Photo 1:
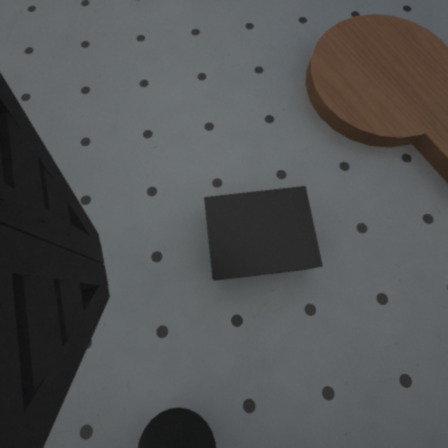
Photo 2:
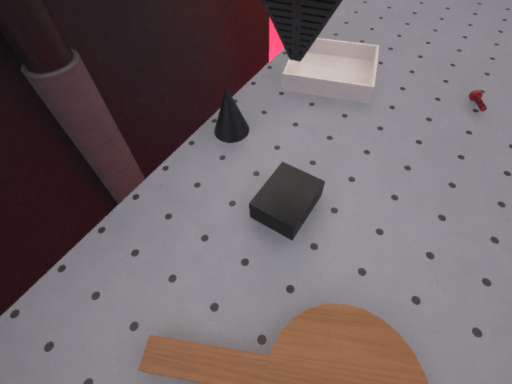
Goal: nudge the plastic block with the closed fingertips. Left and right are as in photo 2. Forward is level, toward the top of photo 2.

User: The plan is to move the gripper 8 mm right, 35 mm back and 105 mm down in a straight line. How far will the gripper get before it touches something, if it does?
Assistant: All the way
